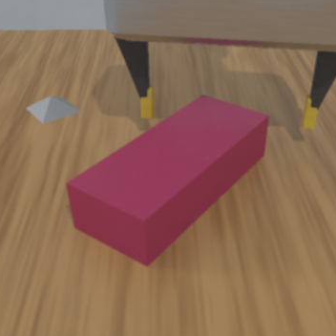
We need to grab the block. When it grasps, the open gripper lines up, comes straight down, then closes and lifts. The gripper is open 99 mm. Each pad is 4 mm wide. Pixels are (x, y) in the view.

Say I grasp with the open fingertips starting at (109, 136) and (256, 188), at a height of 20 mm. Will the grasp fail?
No.
